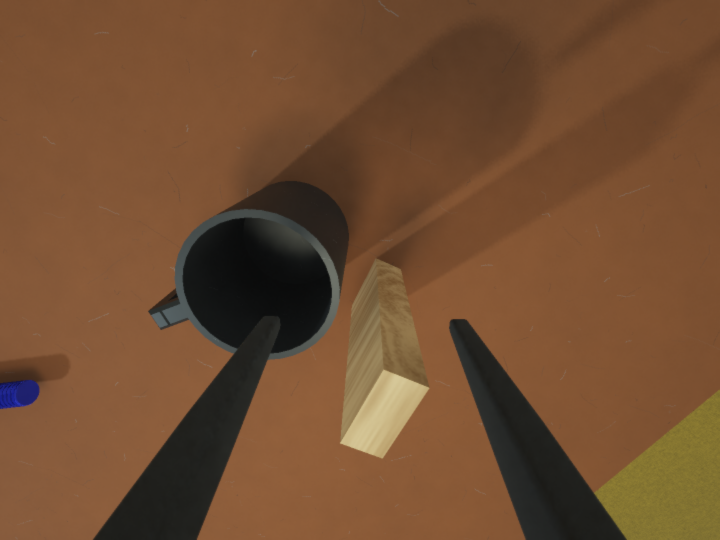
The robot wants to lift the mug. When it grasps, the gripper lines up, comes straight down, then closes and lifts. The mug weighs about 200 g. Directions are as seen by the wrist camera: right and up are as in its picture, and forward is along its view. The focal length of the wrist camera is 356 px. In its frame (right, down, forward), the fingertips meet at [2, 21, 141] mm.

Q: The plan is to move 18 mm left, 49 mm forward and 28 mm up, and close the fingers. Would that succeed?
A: Yes.
